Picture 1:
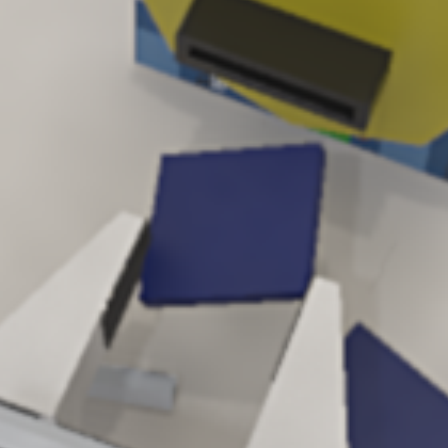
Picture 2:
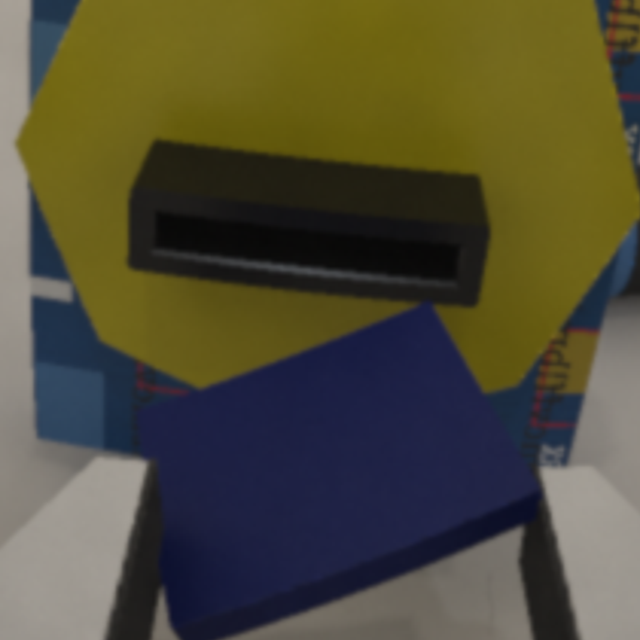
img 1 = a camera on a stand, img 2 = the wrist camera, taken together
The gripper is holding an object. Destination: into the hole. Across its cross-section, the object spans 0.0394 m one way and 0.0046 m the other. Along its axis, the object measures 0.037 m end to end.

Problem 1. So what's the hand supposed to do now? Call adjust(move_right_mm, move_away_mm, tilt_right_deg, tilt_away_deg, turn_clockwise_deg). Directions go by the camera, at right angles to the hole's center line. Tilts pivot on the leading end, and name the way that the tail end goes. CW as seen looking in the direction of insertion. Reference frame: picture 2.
adjust(0.3, -9.7, -15, 1, 23)

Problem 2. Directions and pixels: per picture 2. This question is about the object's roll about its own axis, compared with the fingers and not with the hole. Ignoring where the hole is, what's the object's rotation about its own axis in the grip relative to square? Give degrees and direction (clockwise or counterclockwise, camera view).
18° counterclockwise

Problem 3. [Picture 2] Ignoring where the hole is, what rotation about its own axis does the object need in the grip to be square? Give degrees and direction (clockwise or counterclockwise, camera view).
18° clockwise
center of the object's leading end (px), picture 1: (243, 152)
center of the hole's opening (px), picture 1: (270, 82)
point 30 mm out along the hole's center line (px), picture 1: (220, 191)
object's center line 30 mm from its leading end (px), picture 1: (227, 273)
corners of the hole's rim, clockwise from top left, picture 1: (189, 45), (354, 108), (352, 120), (188, 58)
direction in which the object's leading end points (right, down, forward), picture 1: [0.13, -0.78, 0.62]
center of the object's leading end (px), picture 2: (288, 370)
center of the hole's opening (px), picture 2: (305, 251)
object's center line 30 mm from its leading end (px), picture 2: (346, 534)
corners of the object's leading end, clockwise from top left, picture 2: (135, 409), (429, 299), (438, 325), (149, 434)
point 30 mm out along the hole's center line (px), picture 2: (289, 385)
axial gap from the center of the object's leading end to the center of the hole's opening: 14.1 mm
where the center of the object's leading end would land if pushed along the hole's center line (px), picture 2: (296, 310)
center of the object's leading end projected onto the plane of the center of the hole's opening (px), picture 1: (265, 102)
